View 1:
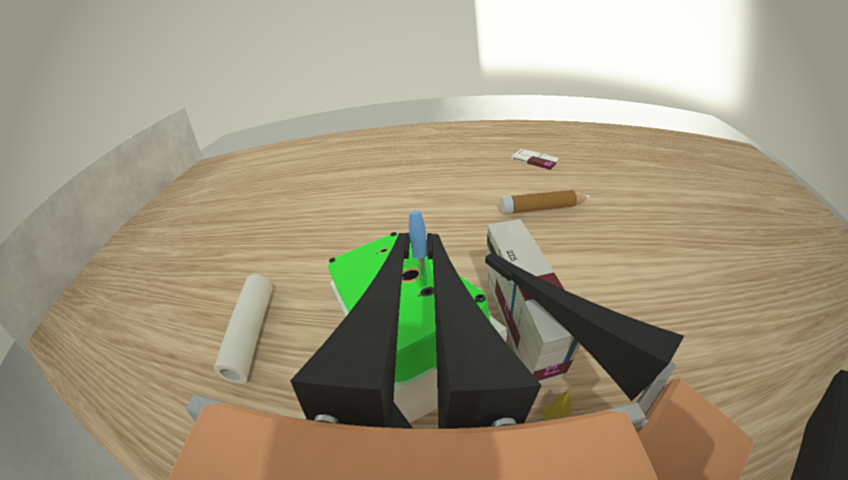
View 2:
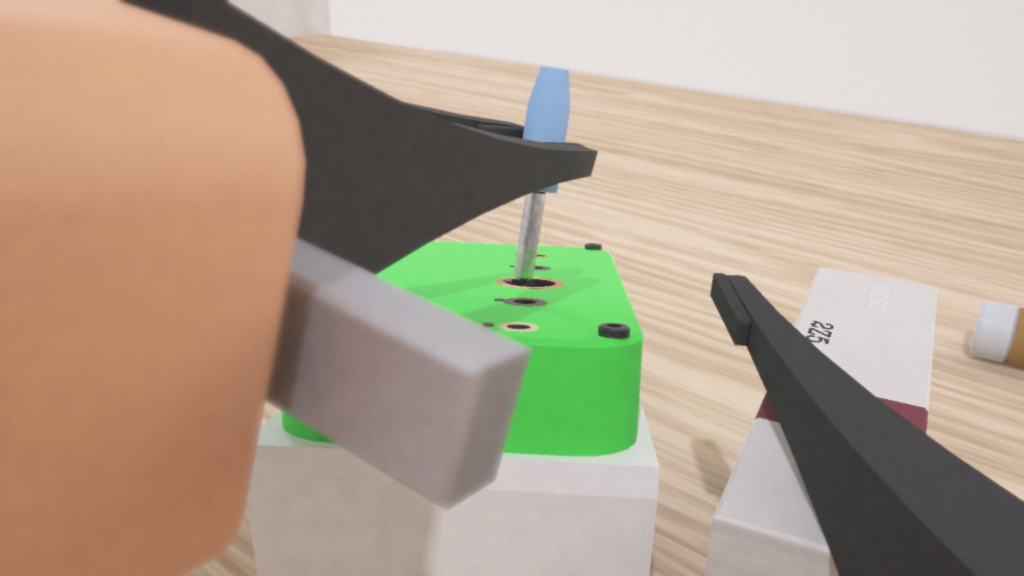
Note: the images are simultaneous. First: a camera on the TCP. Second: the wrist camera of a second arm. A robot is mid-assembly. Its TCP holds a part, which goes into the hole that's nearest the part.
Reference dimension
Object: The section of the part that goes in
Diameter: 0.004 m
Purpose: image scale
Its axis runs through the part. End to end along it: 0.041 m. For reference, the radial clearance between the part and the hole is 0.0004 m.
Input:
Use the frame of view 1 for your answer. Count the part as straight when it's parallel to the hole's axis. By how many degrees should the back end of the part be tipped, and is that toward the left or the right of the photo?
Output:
7°, toward the left.
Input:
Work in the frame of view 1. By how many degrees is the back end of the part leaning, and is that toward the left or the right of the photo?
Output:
7°, toward the right.
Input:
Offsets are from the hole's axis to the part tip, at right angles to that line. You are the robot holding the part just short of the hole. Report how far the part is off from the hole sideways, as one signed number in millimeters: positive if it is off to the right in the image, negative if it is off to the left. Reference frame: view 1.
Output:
-0.9 mm
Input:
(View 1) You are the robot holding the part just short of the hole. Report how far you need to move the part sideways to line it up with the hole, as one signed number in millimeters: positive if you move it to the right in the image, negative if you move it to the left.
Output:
+0.9 mm
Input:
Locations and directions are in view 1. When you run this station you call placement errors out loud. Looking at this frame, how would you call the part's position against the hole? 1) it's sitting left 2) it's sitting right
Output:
1
